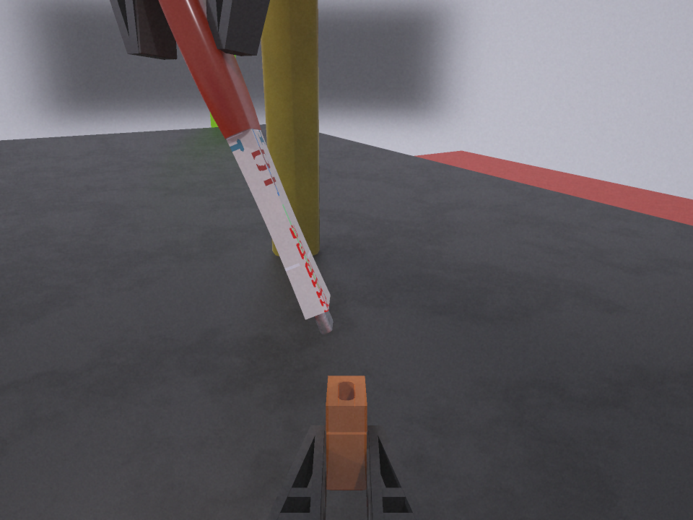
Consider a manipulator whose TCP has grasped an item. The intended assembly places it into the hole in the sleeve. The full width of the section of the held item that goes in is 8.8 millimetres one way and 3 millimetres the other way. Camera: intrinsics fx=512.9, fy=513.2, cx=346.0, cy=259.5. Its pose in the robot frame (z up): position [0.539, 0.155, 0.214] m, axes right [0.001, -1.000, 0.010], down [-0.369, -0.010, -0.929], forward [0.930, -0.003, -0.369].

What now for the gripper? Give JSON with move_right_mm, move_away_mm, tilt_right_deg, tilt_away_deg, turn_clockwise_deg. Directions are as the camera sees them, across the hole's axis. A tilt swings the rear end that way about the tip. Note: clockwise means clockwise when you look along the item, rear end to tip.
{"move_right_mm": 4.7, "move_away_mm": -1.5, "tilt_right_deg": 22, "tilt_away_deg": -2, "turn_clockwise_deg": 0}

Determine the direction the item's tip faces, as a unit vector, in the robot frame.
[-0.14, -0.38, -0.91]

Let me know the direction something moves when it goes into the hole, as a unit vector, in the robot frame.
[-0.14, -0.01, -0.99]

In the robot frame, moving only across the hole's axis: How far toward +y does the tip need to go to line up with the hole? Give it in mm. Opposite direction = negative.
-4.7

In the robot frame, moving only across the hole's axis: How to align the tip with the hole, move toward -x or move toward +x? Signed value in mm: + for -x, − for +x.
1.4

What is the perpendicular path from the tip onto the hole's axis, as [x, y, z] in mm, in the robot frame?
[-1.4, -4.7, 0.2]

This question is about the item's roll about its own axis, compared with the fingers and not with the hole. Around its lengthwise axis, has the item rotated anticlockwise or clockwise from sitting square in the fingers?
anticlockwise

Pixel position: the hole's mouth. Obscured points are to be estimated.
[346, 390]

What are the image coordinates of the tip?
[327, 327]

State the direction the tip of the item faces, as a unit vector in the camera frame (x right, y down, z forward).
[0.37, 0.91, 0.20]

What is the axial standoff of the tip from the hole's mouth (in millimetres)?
16.4 mm

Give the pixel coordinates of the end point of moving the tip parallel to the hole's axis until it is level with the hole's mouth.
[328, 387]
